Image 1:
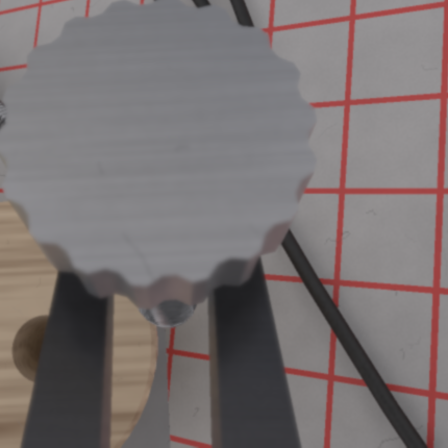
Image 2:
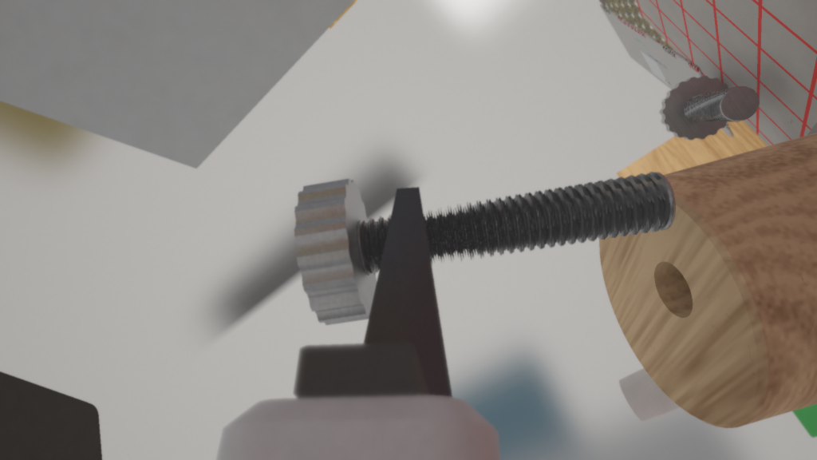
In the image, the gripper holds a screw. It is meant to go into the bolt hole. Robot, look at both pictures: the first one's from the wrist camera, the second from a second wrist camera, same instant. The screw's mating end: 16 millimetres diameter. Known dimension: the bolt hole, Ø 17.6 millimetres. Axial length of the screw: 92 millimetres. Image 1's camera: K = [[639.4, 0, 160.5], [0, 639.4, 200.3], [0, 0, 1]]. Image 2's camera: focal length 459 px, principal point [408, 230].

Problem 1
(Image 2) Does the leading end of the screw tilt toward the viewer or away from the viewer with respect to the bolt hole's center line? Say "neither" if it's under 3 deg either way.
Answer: toward
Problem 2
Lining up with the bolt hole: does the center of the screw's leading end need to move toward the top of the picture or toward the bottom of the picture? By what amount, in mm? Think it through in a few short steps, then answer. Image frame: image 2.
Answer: Leading end at [661, 200], bolt hole at [672, 289]
Gap along the axis ≈ 7.3 mm
Pushed straight in, it lands at [687, 193]
Its miss has a component of 88.4 px toward the top of the picture
Scale that way ≈ 3.62 px/mm
Offset = 88.4 / 3.62 = 24.4 mm
Final answer: down, 24.4 mm
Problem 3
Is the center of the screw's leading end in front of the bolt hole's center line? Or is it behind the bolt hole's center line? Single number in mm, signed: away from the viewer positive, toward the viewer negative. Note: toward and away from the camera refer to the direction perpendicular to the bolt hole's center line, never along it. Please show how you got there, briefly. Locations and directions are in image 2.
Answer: Leading end at [661, 200], bolt hole at [672, 289]
Gap along the axis ≈ 7.3 mm
Pushed straight in, it lands at [687, 193]
Its miss has a component of 49.1 px toward the viewer
Scale that way ≈ 2.07 px/mm
Offset = 49.1 / 2.07 = 23.7 mm
Final answer: -23.7
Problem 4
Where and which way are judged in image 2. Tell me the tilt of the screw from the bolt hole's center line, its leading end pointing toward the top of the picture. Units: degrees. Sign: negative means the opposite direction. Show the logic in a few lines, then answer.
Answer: Leading end at [661, 200]
50 mm back along its center line: [471, 230]
If it were straight, that would be at [477, 251]
The difference has a component of 23.8 px toward the top of the picture
At about 3.78 px/mm, that's 23.8 / 3.78 = 6.3 mm
Its rear end leans asin(6.3 / 50) = 7° that way, so its leading end points toward the bottom of the picture
Final answer: -7
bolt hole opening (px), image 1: [45, 349]
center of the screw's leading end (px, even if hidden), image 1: [167, 297]
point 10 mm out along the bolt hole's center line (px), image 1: [38, 349]
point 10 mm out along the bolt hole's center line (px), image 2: [641, 298]
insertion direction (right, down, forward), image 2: [0.96, -0.26, 0.04]
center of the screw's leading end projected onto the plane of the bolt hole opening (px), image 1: [166, 299]
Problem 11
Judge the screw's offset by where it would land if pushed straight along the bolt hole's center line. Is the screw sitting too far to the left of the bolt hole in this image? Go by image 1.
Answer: No
